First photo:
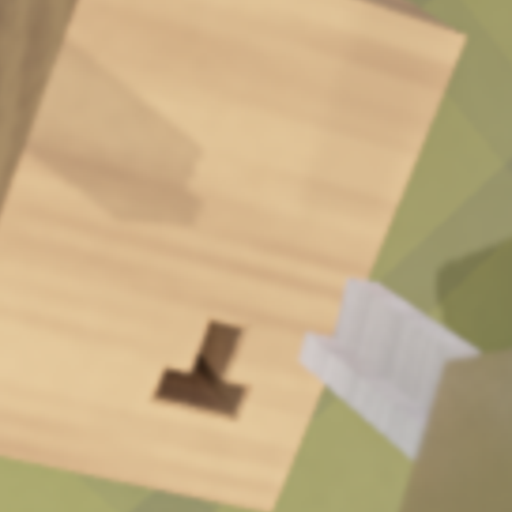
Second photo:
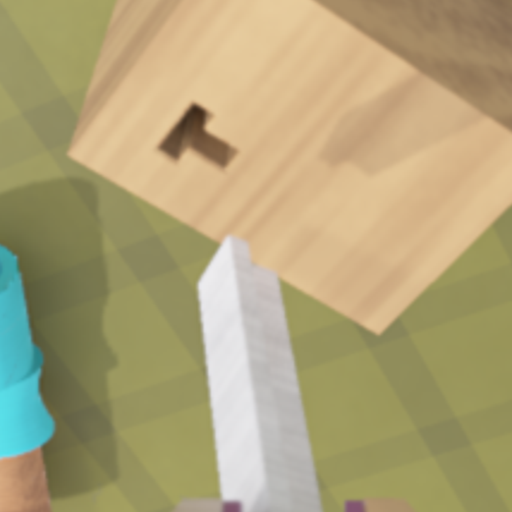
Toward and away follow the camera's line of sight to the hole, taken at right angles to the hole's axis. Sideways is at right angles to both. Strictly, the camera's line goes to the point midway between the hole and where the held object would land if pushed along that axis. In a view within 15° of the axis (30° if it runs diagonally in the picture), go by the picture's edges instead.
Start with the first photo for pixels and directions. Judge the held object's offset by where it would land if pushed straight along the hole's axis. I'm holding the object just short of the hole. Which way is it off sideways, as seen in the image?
Right.
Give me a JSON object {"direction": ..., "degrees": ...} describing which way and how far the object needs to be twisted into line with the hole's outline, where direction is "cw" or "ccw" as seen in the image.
{"direction": "cw", "degrees": 6}
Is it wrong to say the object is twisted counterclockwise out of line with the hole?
No
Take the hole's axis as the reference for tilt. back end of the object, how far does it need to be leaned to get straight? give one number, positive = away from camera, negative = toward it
+9°
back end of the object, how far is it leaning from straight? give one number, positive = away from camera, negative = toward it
-9°
